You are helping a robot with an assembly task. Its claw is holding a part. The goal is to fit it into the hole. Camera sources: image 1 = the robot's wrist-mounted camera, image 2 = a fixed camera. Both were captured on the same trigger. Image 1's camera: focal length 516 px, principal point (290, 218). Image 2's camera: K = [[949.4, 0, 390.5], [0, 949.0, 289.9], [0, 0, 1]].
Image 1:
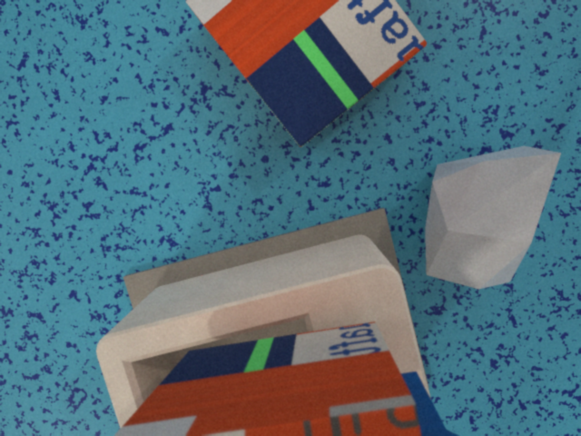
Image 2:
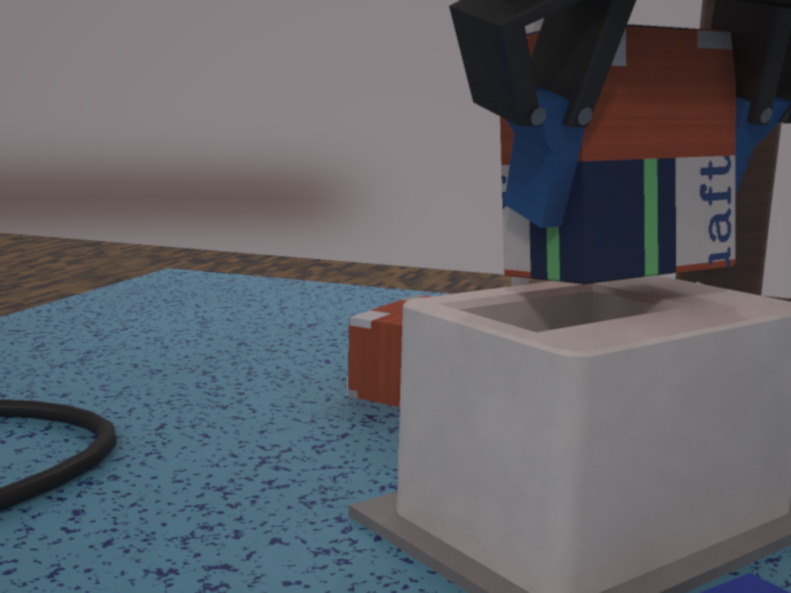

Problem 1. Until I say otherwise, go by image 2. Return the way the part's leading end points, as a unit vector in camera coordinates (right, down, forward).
[0.04, 0.99, 0.12]
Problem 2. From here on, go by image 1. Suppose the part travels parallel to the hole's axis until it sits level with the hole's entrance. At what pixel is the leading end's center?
(290, 377)
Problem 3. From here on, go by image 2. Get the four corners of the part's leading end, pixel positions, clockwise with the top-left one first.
(507, 276), (648, 260), (731, 266), (584, 284)
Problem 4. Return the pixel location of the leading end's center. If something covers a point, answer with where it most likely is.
(619, 271)
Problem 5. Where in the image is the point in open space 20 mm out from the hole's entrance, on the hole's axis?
(572, 235)
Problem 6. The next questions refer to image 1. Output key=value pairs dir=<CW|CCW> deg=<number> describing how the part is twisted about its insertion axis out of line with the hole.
dir=CW deg=5.2
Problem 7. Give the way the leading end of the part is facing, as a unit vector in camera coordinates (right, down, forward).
[0.05, -0.03, 1.00]
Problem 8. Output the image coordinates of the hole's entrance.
(230, 391)
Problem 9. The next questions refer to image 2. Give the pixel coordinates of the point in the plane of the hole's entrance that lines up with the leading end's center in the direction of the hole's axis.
(617, 297)
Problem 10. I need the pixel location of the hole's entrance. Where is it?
(568, 304)
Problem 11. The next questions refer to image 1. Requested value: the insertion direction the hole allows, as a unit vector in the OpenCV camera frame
[0.02, -0.12, 0.99]
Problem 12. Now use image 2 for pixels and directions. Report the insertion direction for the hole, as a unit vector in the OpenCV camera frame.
[-0.03, 0.98, 0.20]
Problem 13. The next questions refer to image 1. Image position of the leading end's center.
(290, 388)
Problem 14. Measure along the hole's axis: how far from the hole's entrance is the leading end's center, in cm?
0.8 cm
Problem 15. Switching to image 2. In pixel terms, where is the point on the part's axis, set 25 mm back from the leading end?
(618, 186)
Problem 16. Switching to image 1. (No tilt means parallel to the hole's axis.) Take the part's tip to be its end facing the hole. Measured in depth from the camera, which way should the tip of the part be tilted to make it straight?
Toward the camera
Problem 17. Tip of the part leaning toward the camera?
No
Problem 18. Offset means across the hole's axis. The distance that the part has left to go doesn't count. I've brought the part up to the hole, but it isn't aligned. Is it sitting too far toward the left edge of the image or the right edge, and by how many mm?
The right edge, 19 mm
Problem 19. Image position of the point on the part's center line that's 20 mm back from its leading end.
(286, 414)
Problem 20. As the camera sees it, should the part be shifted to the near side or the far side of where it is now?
the far side
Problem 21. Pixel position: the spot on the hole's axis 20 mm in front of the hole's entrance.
(221, 421)
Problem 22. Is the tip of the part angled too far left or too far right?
Too far right
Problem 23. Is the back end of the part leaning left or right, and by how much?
Left, 2.9°
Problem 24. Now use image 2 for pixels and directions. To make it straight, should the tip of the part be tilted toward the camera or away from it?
The tip should be tilted 3.5° away from the camera.
